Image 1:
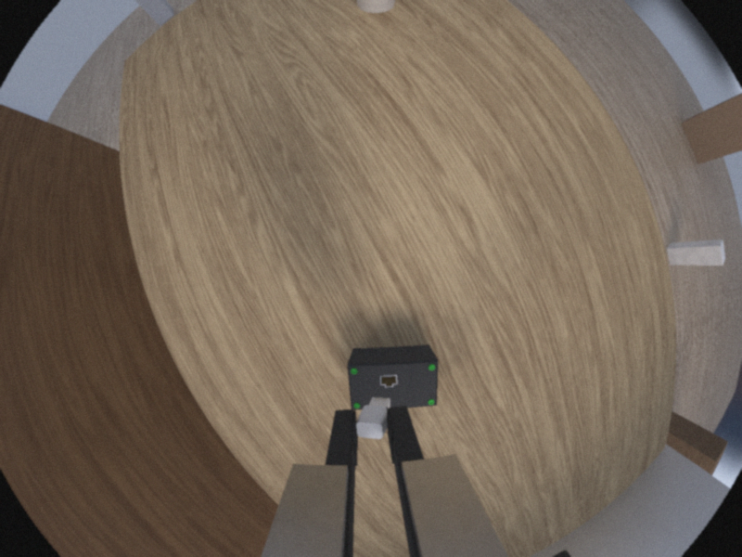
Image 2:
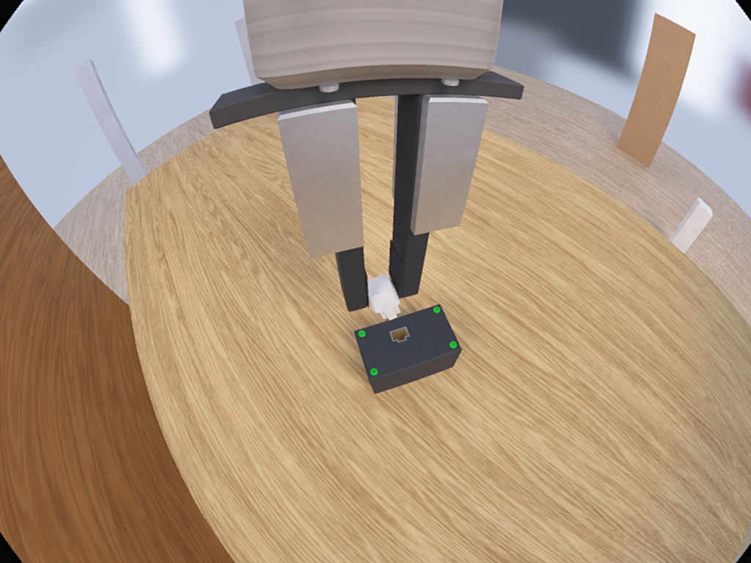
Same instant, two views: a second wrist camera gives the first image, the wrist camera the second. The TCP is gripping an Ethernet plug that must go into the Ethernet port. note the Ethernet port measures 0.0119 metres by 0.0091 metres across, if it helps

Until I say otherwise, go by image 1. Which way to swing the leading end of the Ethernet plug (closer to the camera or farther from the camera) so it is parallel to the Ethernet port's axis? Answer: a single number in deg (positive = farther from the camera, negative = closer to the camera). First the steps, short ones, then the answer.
Leading end at [381, 402]
30 mm back along its center line: [370, 427]
If it were straight, that would be at [380, 427]
The difference has a component of 0.5 px farther from the camera
At about 1.39 px/mm, that's 0.5 / 1.39 = 0.4 mm
Its tail end leans asin(0.4 / 30) = 1° that way, so its leading end points closer to the camera
=> 1
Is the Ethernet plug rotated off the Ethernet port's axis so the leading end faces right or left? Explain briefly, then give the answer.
Leading end at [381, 402]
30 mm back along its center line: [370, 427]
If it were straight, that would be at [380, 427]
The difference has a component of 10.0 px left
At about 1.79 px/mm, that's 10.0 / 1.79 = 5.6 mm
Its tail end leans asin(5.6 / 30) = 11° that way, so its leading end points right
=> Right
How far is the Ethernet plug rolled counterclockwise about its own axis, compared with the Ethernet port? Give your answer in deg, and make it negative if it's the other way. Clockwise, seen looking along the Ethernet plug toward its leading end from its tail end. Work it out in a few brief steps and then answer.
Across its leading end, its midline runs from [372, 401] to [390, 402]
Matched to the Ethernet port, that would run from [372, 401] to [390, 402]
So it's rolled about 0°
=> 0
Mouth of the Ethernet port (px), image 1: [388, 380]
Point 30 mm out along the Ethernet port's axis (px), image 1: [389, 397]
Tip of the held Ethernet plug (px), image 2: [390, 311]
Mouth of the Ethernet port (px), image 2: [399, 334]
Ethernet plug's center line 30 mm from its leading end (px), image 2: [378, 289]
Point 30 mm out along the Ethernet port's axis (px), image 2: [399, 315]
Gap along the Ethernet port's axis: 36.8 mm
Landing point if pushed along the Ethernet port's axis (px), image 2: [392, 335]
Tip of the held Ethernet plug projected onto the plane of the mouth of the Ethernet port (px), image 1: [381, 379]
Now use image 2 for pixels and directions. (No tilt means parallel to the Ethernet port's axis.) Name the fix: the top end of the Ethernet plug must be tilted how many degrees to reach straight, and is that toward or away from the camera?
3 degrees away from the camera
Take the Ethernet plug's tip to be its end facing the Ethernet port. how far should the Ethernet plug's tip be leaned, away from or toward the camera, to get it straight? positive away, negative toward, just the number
-3°
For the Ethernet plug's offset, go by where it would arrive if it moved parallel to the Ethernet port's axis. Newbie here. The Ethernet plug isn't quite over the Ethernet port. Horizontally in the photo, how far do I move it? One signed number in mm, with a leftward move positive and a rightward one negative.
-5.4 mm
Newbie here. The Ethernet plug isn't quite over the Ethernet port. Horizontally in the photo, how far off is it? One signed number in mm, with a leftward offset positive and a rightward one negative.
+5.4 mm
